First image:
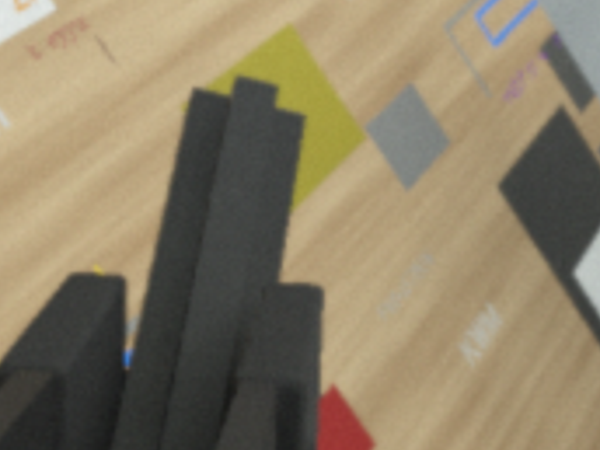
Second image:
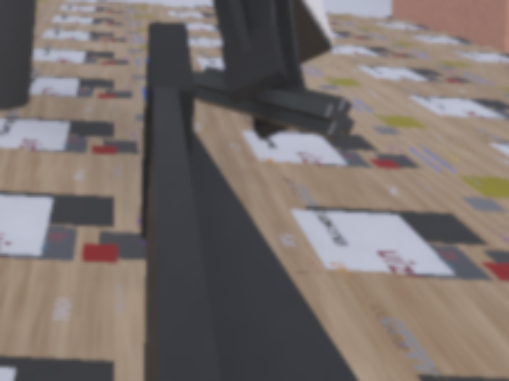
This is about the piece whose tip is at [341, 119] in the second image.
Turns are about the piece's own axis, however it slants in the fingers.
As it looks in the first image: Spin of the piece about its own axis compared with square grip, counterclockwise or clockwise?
clockwise

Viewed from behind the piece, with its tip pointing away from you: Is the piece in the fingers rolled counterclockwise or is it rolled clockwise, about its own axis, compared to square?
clockwise

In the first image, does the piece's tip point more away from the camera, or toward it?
away

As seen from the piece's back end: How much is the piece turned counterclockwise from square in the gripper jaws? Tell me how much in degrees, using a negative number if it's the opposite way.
-14.9

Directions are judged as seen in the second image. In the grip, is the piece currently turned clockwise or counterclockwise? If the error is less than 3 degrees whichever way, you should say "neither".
counterclockwise
